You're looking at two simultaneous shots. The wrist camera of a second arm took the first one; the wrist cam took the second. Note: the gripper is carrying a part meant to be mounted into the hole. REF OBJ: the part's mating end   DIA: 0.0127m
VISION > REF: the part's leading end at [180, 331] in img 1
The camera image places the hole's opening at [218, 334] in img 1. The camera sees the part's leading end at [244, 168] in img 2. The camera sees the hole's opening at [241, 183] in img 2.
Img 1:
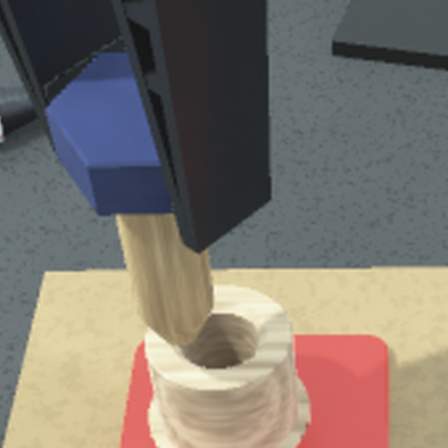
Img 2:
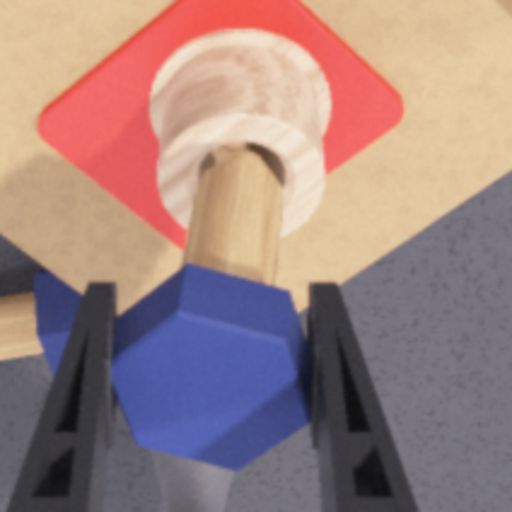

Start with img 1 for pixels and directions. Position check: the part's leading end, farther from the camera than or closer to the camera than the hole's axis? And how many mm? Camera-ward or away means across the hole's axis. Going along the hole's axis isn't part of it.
Closer, 4.2 mm

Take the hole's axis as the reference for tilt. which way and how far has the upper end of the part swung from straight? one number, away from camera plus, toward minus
-7°

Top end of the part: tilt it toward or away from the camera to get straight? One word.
away
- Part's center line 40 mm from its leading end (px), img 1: [148, 150]
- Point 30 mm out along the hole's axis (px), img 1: [198, 193]
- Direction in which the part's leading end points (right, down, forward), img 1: [-0.01, 0.54, 0.84]
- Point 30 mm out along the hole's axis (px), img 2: [244, 322]
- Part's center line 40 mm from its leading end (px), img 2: [215, 350]
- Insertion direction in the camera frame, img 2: [0.00, -0.56, 0.83]
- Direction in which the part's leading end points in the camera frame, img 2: [0.11, -0.49, 0.86]
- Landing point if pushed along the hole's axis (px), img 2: [243, 143]
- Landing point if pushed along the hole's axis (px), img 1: [184, 356]

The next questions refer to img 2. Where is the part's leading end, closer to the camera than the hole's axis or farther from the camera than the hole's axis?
Closer

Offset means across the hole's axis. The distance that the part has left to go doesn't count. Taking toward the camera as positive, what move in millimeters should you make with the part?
-7.5 mm
